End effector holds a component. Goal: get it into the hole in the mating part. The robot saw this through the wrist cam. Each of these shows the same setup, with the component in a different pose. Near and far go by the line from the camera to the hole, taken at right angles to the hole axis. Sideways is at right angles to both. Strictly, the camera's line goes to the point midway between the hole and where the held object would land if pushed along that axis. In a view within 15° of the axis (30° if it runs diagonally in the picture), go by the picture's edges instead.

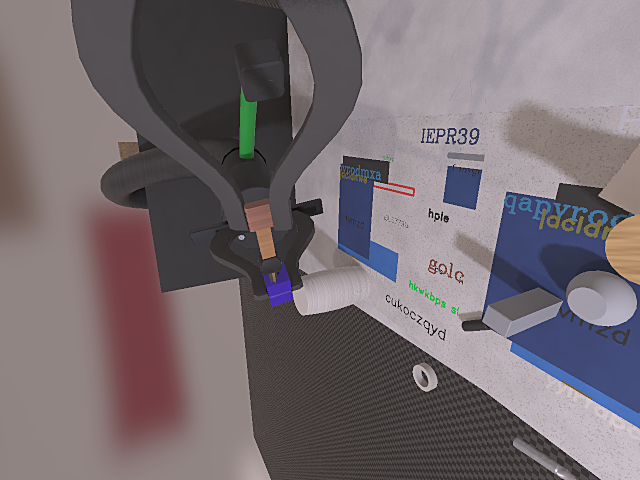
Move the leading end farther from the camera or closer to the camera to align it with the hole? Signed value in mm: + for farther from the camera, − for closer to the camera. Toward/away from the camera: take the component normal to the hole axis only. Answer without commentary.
3.5

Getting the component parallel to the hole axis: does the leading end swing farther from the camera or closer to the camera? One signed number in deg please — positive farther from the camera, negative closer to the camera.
1.9

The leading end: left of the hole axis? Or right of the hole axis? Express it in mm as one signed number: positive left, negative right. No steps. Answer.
1.4
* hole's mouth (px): (275, 274)

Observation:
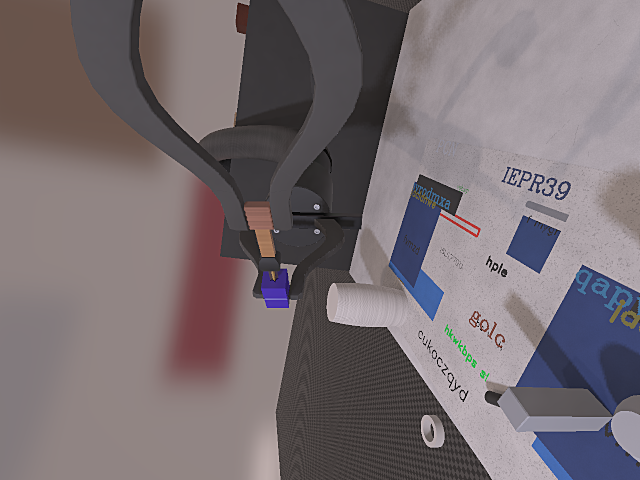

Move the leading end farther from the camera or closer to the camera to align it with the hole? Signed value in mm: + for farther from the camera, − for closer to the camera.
0.0

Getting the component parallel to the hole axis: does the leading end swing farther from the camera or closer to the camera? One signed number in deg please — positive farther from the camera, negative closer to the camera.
0.0

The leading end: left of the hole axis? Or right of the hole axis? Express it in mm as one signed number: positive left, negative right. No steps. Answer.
0.0
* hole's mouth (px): (274, 278)

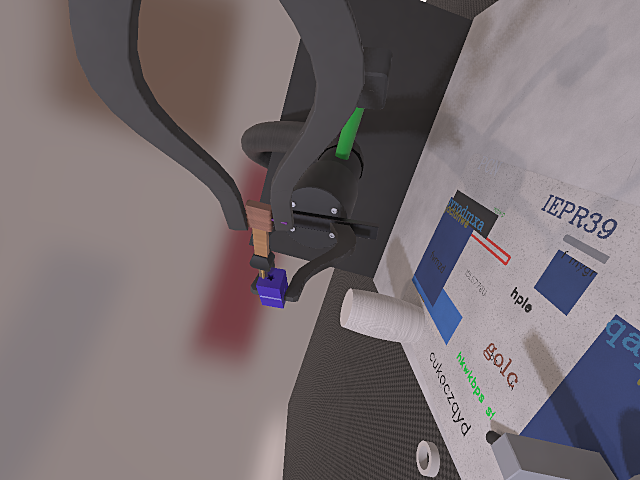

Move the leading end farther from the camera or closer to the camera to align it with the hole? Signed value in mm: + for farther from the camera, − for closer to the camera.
-1.9

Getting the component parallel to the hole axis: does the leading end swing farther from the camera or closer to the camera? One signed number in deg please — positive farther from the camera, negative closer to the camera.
-3.3

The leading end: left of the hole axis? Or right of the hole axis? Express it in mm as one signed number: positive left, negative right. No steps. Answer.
3.6
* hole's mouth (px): (270, 277)

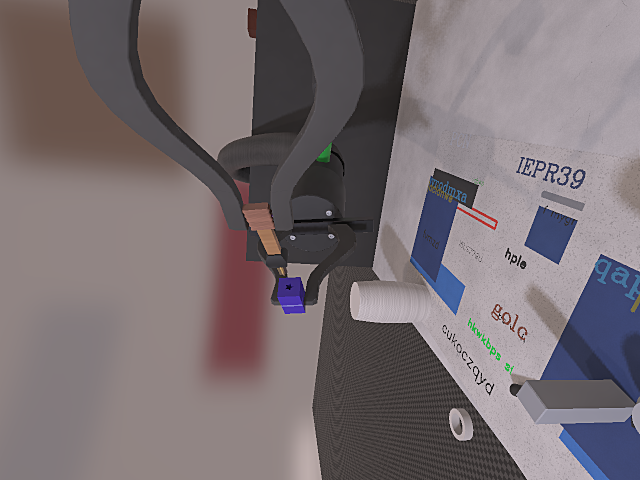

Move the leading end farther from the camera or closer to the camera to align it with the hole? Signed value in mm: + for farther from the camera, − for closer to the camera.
0.0

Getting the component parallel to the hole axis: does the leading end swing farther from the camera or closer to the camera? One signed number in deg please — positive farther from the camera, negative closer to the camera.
-3.1

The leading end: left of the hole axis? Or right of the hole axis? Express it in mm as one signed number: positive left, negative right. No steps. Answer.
0.0
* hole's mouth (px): (289, 286)

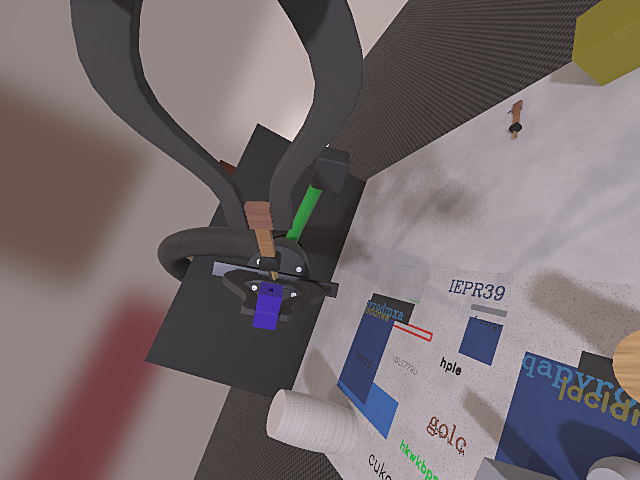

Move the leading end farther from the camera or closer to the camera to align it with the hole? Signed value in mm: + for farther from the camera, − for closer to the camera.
2.4

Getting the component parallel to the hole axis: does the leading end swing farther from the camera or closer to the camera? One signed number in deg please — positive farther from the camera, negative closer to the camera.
-27.6
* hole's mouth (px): (271, 289)

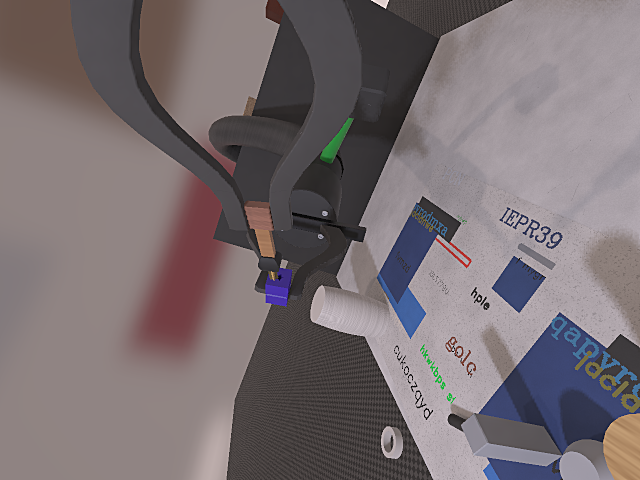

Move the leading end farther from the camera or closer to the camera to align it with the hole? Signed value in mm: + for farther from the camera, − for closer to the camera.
5.6

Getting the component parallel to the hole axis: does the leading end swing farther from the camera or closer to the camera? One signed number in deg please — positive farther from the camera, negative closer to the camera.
1.1

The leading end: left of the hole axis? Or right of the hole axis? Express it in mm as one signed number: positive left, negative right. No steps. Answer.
2.8
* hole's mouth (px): (279, 277)

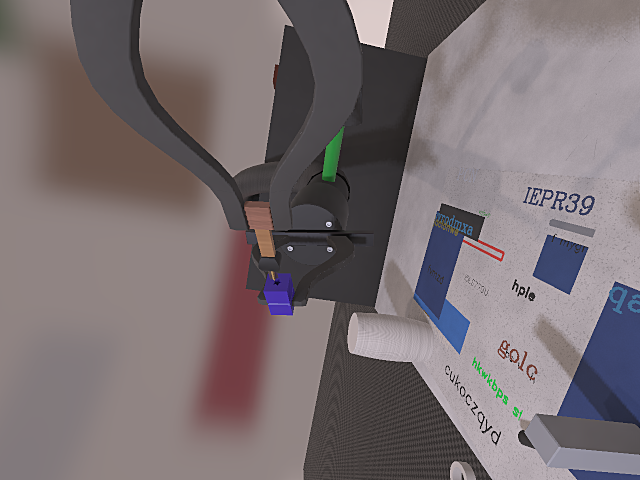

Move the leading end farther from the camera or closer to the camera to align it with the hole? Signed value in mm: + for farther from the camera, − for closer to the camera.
-0.5

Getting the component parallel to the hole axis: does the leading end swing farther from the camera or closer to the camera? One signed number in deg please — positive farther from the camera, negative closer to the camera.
-8.7

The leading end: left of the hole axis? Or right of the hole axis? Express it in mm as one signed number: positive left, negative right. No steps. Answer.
1.0
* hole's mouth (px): (277, 282)

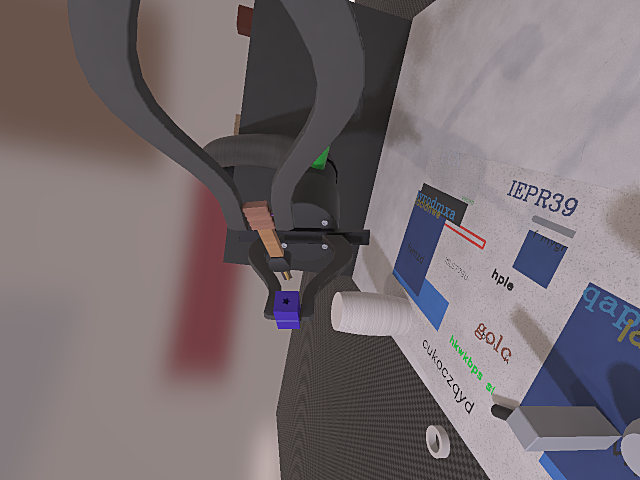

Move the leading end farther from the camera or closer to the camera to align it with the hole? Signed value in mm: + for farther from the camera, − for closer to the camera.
-7.8

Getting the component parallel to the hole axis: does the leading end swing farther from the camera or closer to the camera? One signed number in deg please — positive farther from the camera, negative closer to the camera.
2.9

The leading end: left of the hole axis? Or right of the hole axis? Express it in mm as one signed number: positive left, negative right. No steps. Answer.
-3.3
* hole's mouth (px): (286, 301)
